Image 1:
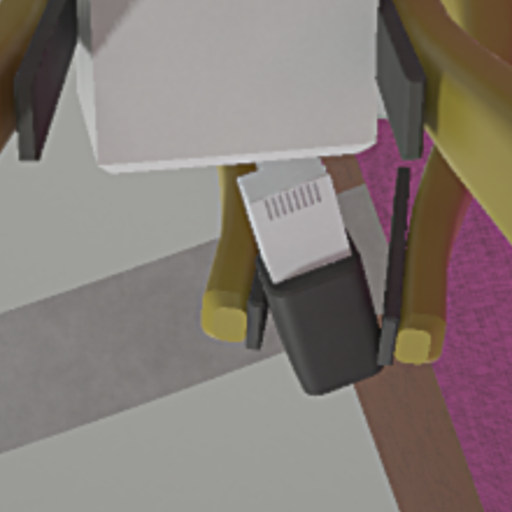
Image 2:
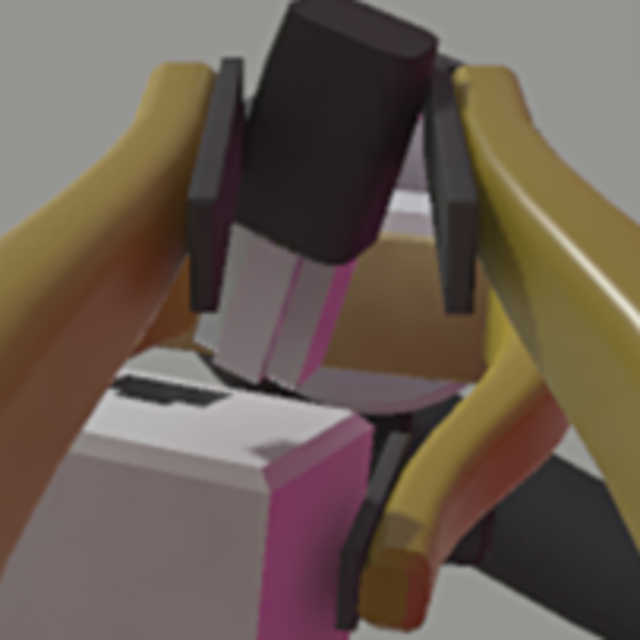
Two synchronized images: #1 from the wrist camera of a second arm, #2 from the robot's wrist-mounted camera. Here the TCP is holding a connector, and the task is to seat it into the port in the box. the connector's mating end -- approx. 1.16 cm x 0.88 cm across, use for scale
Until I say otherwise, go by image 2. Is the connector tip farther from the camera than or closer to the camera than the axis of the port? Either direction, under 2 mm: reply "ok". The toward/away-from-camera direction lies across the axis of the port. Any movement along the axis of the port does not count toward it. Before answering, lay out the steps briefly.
Tip at (257, 355), port at (164, 390)
Gap along the axis ≈ 7.4 mm
Pushed straight in, it lands at (250, 426)
Its miss has a component of 28.0 px closer to the camera
Scale that way ≈ 2.3 px/mm
Offset = 28.0 / 2.3 = 12.2 mm
Answer: Closer

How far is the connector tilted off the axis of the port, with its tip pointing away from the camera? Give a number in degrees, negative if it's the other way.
17
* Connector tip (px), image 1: (282, 175)
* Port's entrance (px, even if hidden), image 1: (193, 150)
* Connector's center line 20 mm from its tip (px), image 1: (314, 282)
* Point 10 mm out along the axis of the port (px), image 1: (195, 222)
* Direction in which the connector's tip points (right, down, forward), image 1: [-0.26, -0.85, -0.45]
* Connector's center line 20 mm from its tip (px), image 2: (313, 181)
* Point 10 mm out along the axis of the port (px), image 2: (171, 300)
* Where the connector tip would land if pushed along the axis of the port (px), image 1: (282, 123)
